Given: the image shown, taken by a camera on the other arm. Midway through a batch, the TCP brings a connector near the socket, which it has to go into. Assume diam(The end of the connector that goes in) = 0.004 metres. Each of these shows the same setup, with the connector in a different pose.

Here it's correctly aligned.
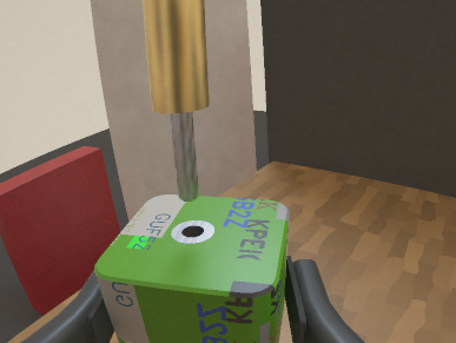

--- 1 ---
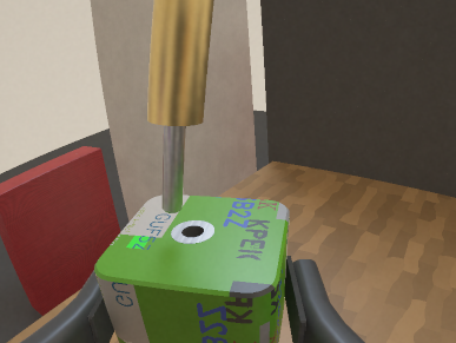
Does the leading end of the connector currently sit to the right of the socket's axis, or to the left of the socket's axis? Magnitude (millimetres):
Left, 3.6 mm
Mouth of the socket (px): [192, 231]

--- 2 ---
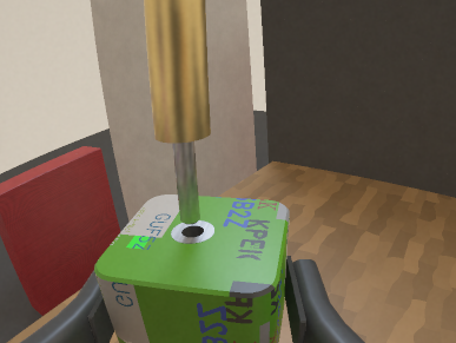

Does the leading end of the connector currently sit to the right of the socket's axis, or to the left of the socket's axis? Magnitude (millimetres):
Left, 0.2 mm
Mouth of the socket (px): [192, 231]

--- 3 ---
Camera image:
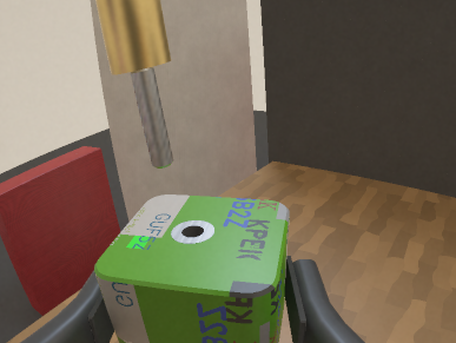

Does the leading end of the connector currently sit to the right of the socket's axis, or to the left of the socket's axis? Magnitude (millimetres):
Left, 4.1 mm
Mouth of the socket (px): [192, 231]

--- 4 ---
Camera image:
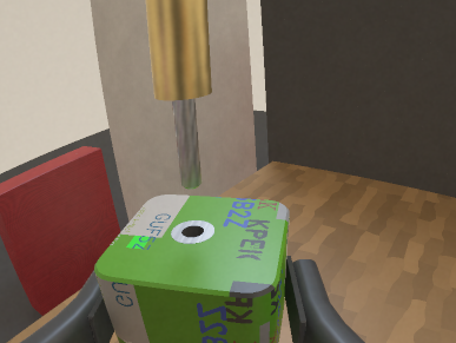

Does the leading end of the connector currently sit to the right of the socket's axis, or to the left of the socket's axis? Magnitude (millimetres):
Right, 0.8 mm
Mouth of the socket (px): [192, 231]

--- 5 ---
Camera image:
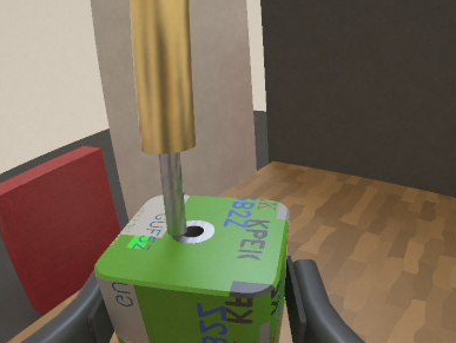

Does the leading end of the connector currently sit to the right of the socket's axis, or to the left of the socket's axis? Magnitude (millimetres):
Left, 3.1 mm
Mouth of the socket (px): [192, 231]

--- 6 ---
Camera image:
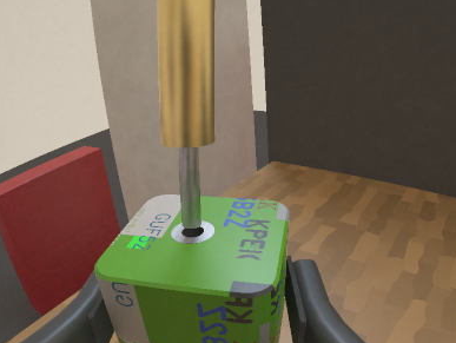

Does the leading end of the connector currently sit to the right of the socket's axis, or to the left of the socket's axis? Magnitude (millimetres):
Left, 0.1 mm
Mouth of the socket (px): [192, 231]

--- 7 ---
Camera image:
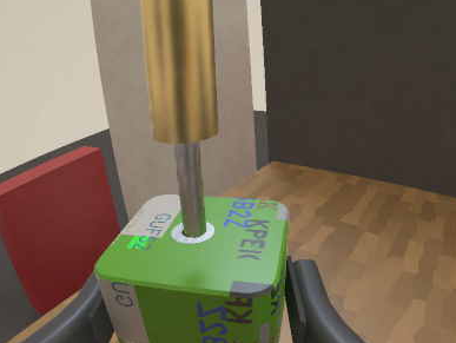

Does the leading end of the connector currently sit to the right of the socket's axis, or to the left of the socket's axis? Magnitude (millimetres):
Right, 0.5 mm
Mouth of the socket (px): [192, 231]
